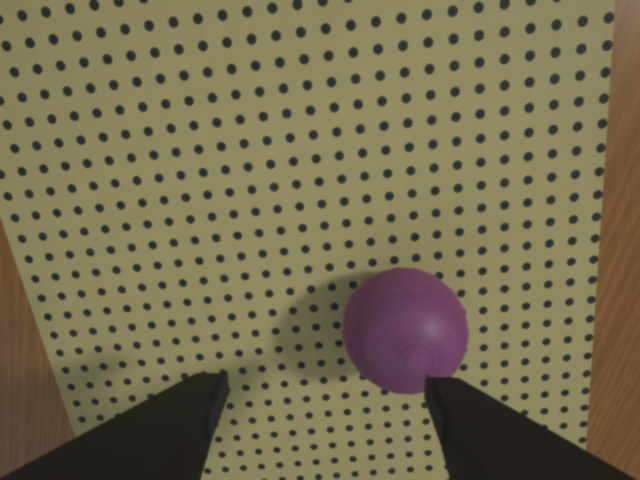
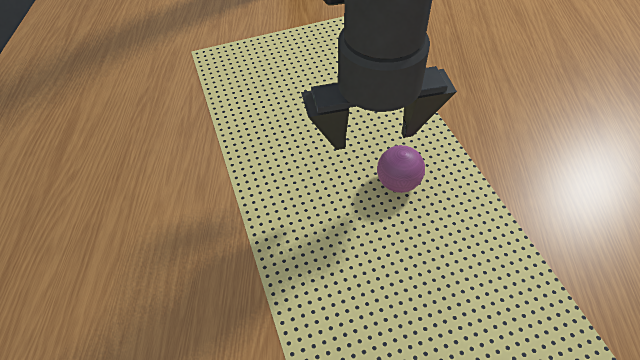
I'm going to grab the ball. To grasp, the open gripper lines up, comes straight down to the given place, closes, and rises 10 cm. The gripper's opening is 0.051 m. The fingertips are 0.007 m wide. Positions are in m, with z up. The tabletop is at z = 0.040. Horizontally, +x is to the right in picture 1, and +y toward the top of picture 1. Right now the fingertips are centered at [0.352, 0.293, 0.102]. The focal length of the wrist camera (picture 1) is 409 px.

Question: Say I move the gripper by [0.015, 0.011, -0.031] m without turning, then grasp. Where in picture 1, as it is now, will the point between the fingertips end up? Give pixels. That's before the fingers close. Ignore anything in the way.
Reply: [372, 297]

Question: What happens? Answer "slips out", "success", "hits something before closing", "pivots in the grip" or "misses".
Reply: hits something before closing

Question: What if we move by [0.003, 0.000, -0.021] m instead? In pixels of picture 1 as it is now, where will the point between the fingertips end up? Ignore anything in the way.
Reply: [337, 343]

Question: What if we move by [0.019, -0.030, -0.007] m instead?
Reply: [389, 459]

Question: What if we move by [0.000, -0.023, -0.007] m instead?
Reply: [326, 436]
